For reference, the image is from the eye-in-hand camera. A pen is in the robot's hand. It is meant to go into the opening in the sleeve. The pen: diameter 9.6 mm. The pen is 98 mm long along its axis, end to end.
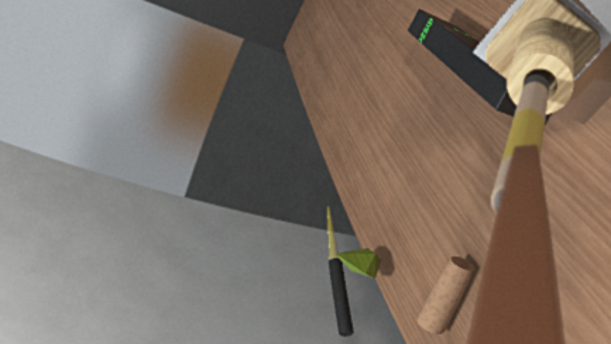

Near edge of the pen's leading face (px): (538, 76)
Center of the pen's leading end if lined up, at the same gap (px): (539, 86)
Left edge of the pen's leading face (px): (526, 84)
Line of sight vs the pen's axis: 18°

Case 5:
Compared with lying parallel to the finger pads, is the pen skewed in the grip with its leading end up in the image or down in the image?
Down

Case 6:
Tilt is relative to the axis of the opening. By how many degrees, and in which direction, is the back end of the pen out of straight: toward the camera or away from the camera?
6°, toward the camera
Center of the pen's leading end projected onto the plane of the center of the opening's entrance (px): (536, 84)
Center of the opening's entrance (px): (540, 84)
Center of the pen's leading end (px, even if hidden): (536, 86)
